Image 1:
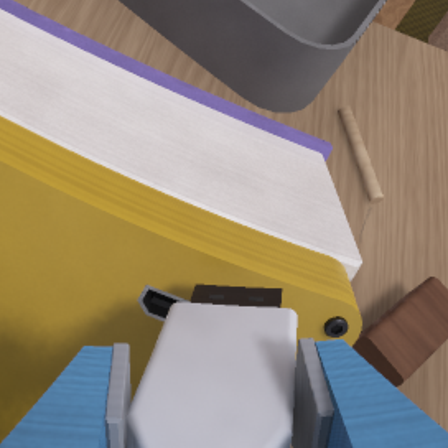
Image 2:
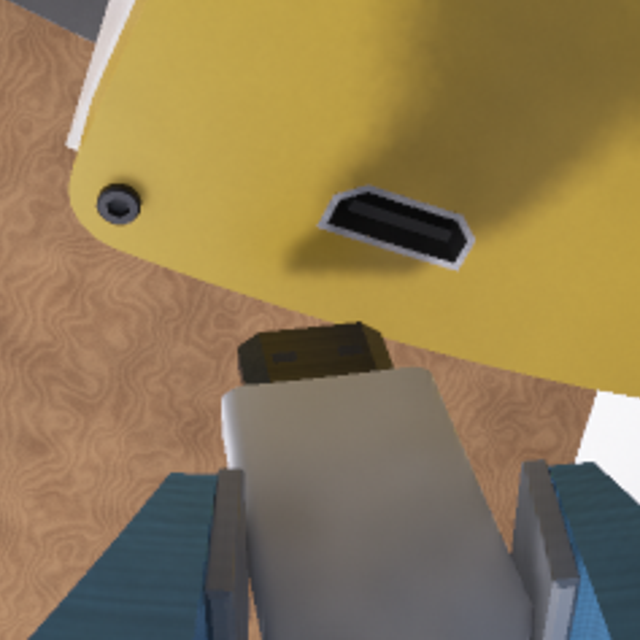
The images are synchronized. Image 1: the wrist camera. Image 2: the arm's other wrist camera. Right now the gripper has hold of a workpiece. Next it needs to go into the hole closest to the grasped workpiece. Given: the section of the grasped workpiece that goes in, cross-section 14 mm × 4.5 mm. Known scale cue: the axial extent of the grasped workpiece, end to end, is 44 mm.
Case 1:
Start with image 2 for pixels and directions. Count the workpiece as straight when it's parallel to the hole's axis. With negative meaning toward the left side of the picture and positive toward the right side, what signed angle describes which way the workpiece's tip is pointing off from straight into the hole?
-5°
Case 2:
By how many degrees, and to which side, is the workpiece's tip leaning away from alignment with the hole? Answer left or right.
5 degrees, left
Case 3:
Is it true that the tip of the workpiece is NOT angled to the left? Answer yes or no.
no
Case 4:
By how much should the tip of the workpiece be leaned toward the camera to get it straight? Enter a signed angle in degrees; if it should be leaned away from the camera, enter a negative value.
-6°
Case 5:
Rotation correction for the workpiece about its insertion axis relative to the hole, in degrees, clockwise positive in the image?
+24
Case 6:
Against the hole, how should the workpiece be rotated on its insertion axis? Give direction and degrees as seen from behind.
Clockwise 24°
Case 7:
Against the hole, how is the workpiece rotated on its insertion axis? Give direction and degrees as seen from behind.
Anticlockwise 24°
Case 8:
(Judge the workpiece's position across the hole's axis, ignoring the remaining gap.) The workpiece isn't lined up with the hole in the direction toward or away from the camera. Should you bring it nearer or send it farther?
Nearer
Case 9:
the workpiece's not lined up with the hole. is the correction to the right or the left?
to the right
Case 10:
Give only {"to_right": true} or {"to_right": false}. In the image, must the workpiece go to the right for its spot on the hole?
{"to_right": true}
